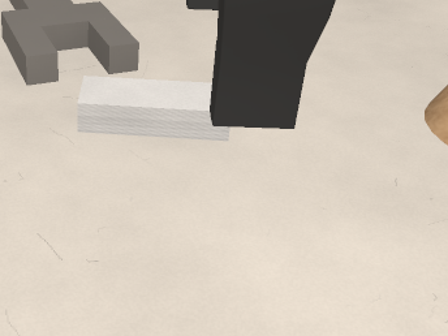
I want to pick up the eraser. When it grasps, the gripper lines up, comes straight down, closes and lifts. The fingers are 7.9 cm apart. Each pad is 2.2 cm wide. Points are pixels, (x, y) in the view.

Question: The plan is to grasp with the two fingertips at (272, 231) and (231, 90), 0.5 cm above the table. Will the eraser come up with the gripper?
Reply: No.
